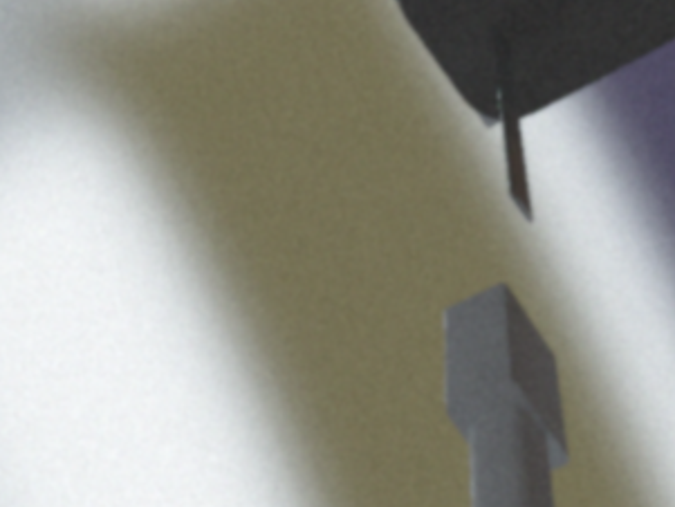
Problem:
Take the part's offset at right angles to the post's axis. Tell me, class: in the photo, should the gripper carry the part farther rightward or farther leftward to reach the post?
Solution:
It should carry it farther rightward.
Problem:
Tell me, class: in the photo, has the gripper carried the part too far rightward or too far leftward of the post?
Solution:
It has carried it too far leftward.
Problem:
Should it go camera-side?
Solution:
Yes.
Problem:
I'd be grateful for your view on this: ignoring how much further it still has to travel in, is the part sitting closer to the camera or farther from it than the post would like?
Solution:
farther
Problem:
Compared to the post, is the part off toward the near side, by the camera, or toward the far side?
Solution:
Toward the far side, 0.8 mm.
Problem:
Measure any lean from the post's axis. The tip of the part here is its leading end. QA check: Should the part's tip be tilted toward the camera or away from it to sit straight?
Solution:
The tip should be tilted 2° toward the camera.
